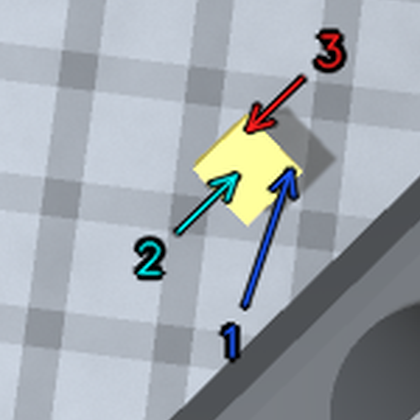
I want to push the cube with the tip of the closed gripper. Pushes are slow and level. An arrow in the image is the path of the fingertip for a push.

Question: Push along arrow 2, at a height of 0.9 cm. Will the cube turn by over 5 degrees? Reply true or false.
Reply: false
